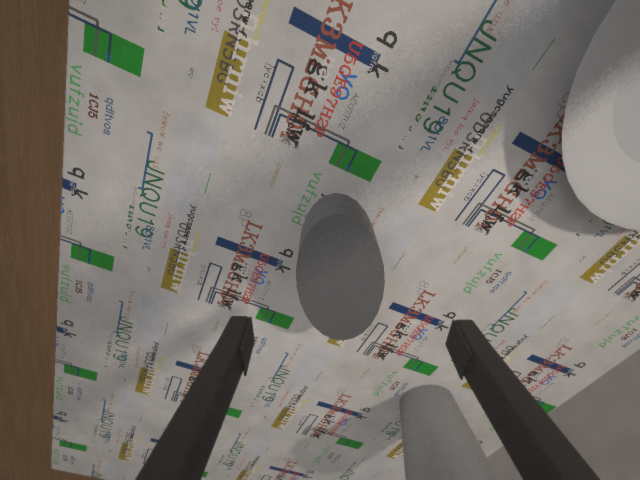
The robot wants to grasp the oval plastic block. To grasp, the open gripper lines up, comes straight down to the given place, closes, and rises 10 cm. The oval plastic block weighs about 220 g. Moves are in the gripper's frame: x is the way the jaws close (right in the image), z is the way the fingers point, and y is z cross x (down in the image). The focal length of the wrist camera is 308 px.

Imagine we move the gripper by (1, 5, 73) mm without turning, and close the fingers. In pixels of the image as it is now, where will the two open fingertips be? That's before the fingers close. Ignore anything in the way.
(276, 257) and (412, 259)

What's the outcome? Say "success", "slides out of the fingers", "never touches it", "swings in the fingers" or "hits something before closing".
never touches it

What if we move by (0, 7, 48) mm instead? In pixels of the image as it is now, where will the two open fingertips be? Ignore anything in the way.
(269, 280) and (419, 283)

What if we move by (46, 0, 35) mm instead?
(343, 286) and (506, 288)

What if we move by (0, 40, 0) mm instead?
(260, 381) and (432, 384)

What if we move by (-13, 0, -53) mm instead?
(184, 442) and (464, 447)

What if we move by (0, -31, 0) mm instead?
(246, 277) and (463, 281)

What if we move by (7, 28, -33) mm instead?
(259, 430) and (476, 433)

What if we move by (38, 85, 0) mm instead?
(326, 428) and (479, 430)

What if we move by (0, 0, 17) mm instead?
(259, 305) and (437, 308)
